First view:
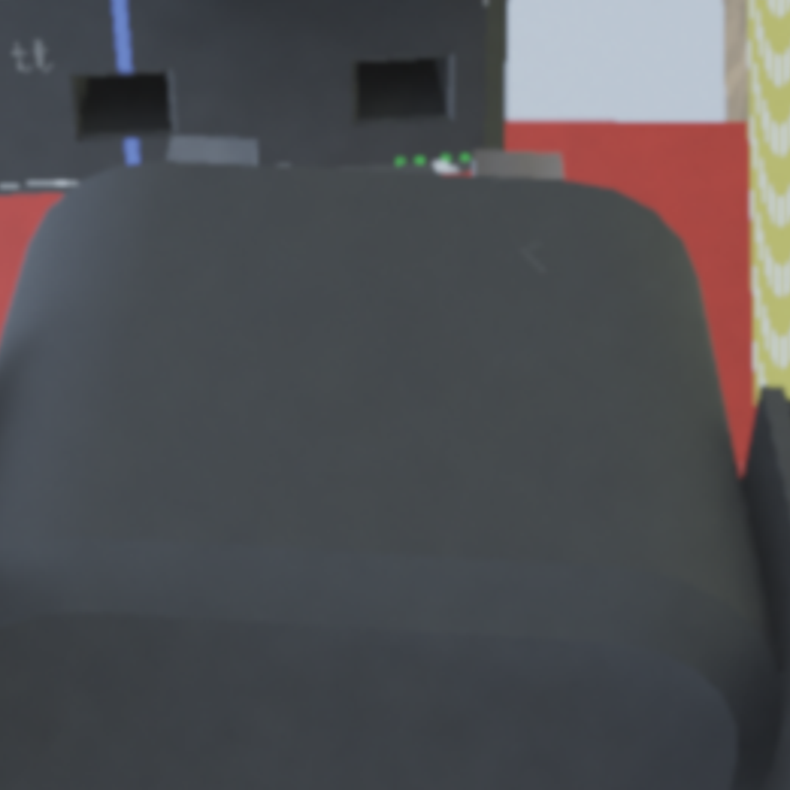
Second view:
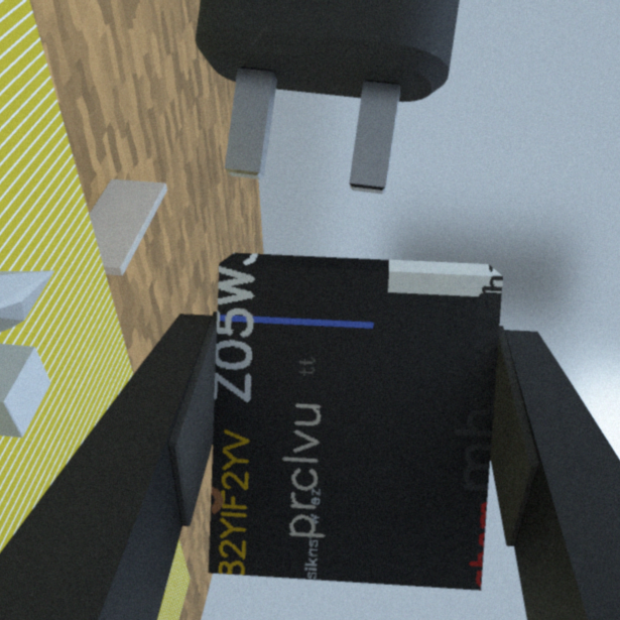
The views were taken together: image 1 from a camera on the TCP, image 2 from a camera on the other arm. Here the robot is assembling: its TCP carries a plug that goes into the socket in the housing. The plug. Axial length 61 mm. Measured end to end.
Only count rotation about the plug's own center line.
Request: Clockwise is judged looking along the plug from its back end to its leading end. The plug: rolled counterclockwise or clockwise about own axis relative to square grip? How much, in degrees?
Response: 0°
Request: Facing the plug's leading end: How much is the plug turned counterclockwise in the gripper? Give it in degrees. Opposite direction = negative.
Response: 0
